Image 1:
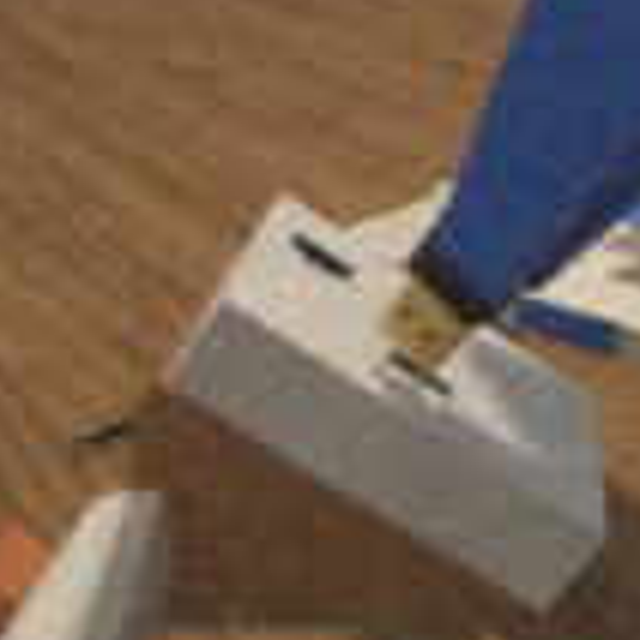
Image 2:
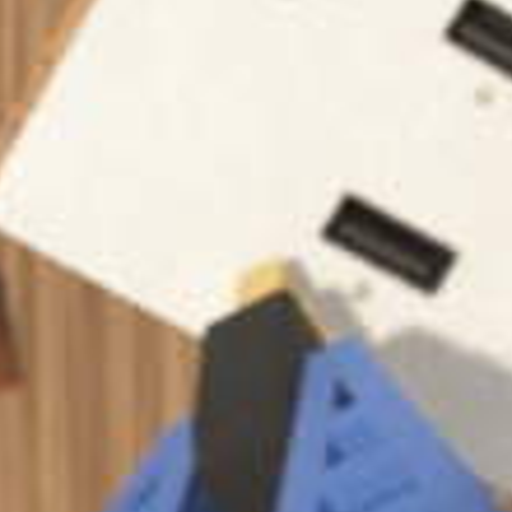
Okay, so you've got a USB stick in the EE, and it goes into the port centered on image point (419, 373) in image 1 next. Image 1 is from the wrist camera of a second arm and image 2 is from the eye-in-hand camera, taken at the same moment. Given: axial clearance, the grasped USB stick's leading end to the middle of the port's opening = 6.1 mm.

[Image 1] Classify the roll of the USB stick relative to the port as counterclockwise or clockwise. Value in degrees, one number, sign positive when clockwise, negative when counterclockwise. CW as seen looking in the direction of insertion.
29.8
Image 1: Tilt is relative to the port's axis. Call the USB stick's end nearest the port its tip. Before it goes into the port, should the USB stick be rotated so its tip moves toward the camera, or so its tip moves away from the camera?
It should be rotated so its tip moves toward the camera.
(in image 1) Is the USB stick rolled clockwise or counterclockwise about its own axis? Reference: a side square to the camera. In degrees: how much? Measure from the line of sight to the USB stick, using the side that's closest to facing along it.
Can't tell exactly from this view: probably between 26.0° clockwise and 12.0° counterclockwise. A closer look or another angle would help.
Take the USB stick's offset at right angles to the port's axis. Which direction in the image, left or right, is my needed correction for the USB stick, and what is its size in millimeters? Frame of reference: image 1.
Right, 4.3 mm
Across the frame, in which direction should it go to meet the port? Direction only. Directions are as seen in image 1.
right
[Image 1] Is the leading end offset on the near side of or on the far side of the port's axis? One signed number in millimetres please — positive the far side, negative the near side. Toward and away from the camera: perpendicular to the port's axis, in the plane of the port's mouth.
-9.7
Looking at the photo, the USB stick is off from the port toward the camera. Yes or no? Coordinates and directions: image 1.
Yes
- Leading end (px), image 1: (405, 348)
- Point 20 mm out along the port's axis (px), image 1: (486, 284)
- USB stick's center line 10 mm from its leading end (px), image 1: (440, 304)
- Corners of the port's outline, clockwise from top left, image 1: (389, 348), (450, 386), (449, 399), (387, 359)
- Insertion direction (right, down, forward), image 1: [-0.57, 0.75, 0.33]
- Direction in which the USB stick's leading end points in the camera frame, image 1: [-0.58, 0.71, 0.40]
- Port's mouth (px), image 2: (390, 244)
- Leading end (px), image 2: (290, 315)
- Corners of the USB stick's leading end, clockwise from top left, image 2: (235, 274), (279, 252), (344, 355), (301, 376)
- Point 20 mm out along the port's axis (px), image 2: (411, 323)
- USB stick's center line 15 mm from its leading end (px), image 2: (289, 393)
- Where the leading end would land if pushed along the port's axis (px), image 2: (288, 291)
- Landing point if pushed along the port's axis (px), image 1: (385, 376)
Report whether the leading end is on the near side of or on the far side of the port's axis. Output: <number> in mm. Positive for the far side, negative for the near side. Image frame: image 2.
3.0
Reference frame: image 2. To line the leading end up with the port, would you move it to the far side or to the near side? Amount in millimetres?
Near side, 3.0 mm
